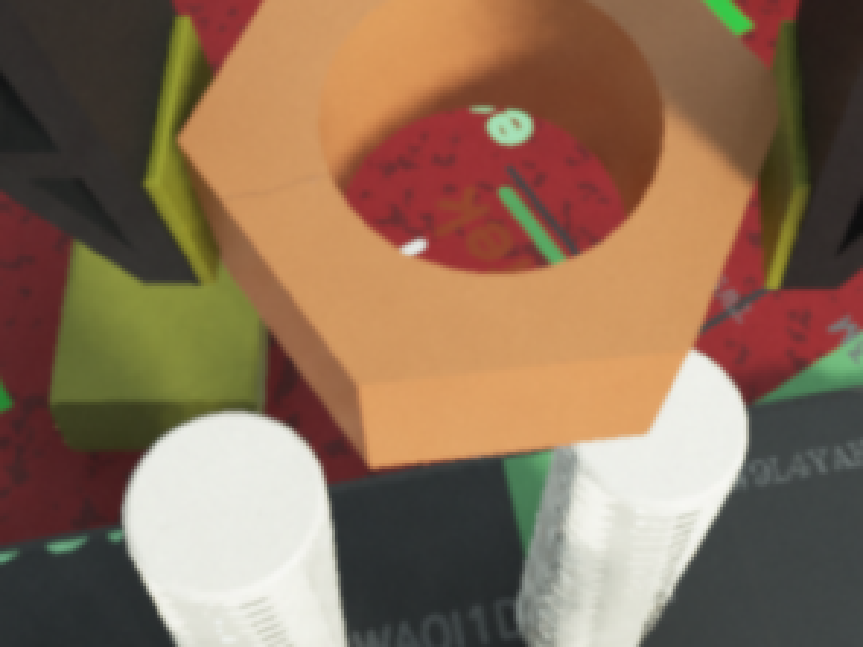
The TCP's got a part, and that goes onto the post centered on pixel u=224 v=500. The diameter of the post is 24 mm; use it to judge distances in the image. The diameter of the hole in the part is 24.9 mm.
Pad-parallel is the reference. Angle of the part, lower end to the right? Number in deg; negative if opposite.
-5
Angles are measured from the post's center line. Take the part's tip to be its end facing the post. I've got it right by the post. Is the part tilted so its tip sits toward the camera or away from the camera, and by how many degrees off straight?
Tip away from the camera, 7°
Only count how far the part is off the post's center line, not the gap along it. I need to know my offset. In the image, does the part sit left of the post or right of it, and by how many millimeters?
Right of it, 27.4 mm
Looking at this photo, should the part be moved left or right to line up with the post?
It should be moved left.
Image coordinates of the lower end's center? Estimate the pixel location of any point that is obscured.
(484, 233)
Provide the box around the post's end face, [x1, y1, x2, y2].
[129, 415, 318, 591]
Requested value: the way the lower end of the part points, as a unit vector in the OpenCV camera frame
[-0.09, 0.45, 0.89]
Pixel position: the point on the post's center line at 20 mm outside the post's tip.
(205, 432)
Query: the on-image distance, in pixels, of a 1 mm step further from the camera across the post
8.1
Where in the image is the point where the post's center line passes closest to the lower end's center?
(151, 246)
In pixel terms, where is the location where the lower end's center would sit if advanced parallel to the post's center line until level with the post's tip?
(457, 484)
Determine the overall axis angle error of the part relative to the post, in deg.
7 deg
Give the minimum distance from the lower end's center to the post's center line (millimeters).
27.5 mm
